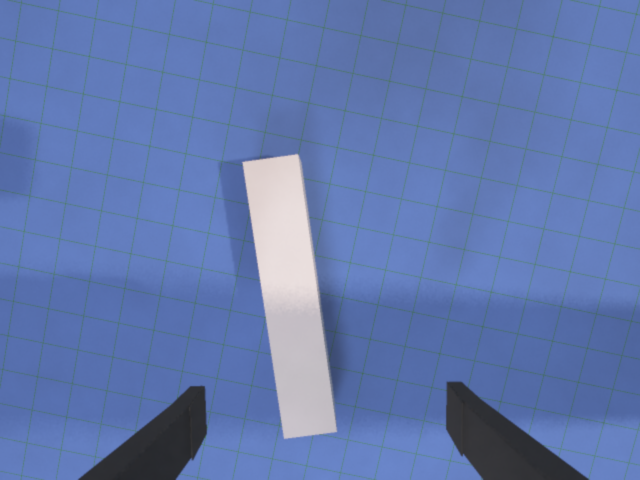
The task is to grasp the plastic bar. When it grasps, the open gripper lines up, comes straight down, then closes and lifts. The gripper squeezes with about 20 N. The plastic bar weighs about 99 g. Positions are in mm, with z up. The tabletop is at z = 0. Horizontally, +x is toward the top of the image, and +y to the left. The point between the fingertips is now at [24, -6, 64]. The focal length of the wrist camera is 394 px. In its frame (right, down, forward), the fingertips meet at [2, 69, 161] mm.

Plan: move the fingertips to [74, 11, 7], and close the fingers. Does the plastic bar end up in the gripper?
Yes.

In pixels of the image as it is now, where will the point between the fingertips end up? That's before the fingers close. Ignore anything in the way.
[293, 265]

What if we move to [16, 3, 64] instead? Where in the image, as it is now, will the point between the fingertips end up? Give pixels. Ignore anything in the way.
[302, 425]

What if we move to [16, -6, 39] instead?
[324, 397]

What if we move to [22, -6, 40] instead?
[325, 386]

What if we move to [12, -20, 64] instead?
[359, 434]

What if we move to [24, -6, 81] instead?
[326, 429]

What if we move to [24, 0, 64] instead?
[310, 407]
